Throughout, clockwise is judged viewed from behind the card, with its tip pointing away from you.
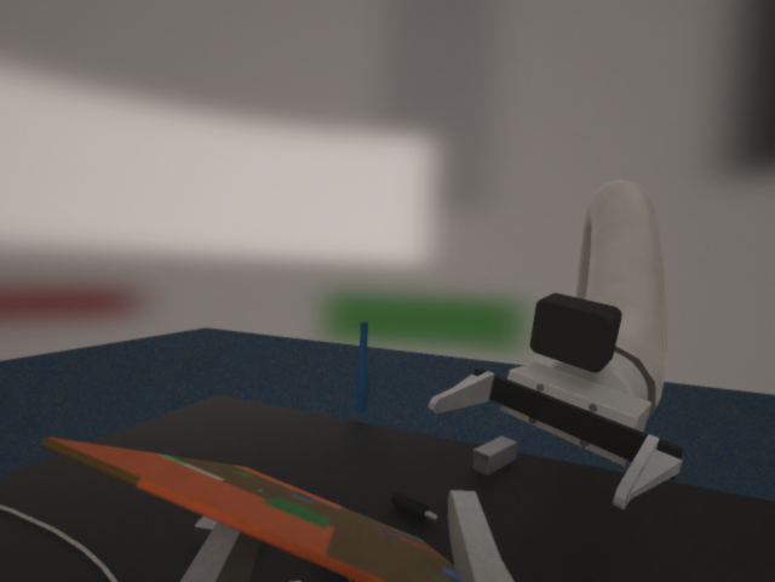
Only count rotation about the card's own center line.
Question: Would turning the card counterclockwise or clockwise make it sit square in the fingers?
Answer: counterclockwise
